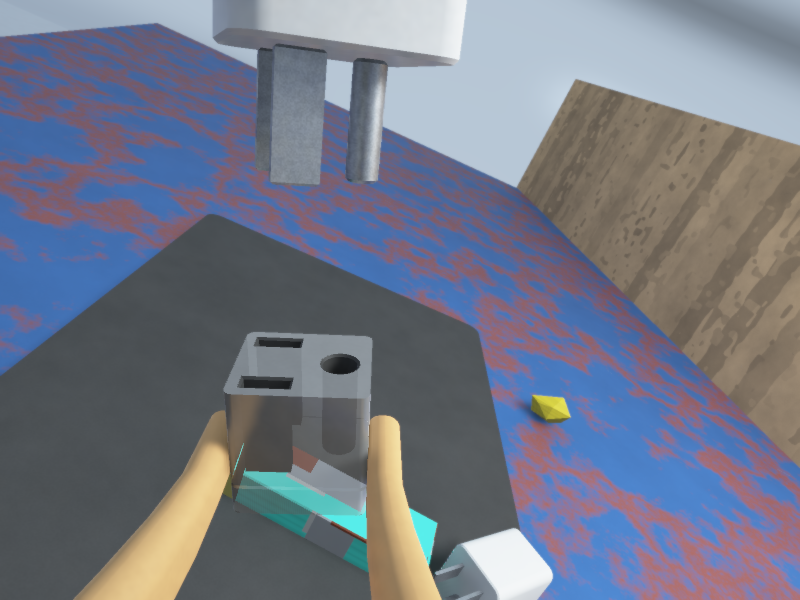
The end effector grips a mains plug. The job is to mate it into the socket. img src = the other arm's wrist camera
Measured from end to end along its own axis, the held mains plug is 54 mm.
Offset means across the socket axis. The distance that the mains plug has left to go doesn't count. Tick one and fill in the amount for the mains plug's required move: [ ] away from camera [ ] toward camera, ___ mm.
Away from camera, 0.9 mm

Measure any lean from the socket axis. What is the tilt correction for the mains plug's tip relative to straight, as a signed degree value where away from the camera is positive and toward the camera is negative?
+6°

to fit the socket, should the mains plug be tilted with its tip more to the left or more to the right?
right

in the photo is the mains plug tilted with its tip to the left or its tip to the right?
left

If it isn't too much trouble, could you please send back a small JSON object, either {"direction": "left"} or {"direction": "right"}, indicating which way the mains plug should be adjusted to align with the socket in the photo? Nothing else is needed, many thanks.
{"direction": "left"}
